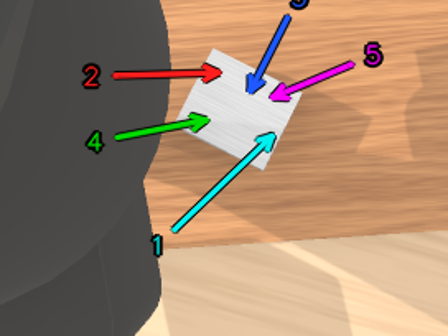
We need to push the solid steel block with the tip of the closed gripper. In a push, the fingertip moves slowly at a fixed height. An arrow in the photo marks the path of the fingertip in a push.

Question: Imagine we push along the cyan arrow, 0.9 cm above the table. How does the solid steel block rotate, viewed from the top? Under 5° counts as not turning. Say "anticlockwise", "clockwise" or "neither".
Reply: anticlockwise
